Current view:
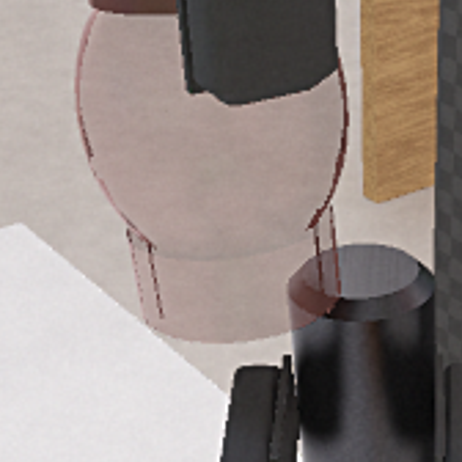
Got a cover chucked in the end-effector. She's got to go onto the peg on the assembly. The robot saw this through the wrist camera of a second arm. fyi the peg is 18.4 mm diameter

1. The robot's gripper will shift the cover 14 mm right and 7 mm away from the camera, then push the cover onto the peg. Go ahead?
No. Tilt the cover's rear end 4° towards the camera, pivoting on its leading end. Then make that move, and push it straight on.
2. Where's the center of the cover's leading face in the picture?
(242, 299)
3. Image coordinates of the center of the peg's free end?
(360, 269)
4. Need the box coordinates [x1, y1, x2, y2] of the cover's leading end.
[142, 259, 341, 344]
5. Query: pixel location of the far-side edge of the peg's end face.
(356, 243)
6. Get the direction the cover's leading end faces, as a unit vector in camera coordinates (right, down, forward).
[0.06, 0.86, 0.51]
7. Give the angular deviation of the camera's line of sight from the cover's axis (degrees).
66°
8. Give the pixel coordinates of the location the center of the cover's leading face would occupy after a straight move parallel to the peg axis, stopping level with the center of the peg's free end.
(243, 307)
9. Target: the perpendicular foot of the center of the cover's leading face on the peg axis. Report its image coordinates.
(360, 261)
